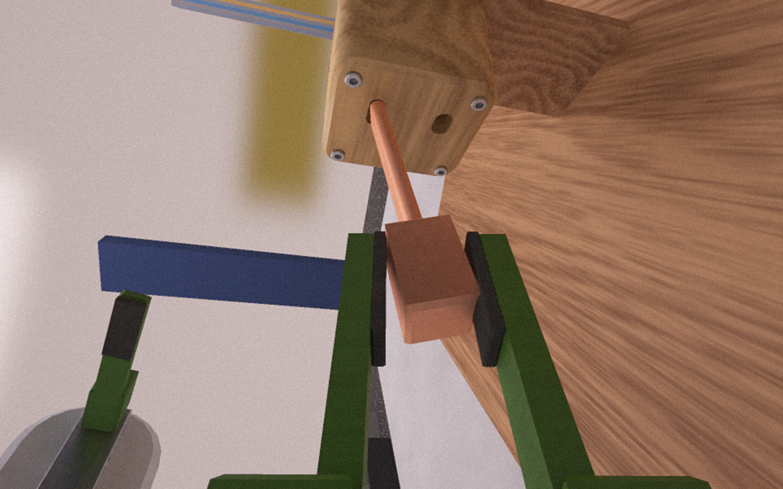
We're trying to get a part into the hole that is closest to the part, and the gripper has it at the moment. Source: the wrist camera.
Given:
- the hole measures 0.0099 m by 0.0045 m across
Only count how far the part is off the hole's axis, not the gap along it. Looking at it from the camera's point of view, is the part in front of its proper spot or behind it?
front
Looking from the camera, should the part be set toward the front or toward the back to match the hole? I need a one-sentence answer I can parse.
It should be set toward the back.
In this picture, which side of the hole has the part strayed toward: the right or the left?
It has strayed toward the right.
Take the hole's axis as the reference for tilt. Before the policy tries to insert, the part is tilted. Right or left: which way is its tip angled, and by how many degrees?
Left, 10 degrees
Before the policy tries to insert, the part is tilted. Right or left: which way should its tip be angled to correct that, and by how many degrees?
Right, 10 degrees
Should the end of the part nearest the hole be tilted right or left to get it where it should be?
right
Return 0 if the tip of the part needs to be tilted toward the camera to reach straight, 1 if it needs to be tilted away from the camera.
0
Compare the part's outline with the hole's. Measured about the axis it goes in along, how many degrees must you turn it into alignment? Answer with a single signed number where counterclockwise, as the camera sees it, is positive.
-13 degrees
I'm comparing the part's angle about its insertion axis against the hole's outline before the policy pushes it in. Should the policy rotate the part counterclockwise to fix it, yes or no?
No.
